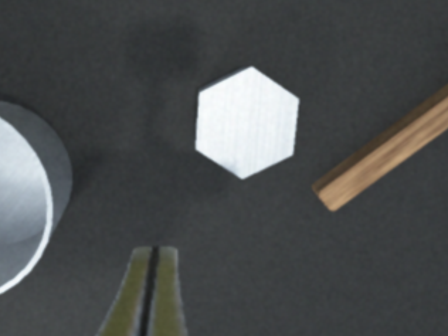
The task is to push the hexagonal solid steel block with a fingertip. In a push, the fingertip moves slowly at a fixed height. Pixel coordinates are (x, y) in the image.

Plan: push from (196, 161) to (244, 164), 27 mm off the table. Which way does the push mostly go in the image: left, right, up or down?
right

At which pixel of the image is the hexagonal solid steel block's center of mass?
(242, 119)

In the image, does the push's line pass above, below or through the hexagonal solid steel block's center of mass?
Below it

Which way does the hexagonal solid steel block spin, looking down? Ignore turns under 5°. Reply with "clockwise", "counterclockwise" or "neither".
counterclockwise
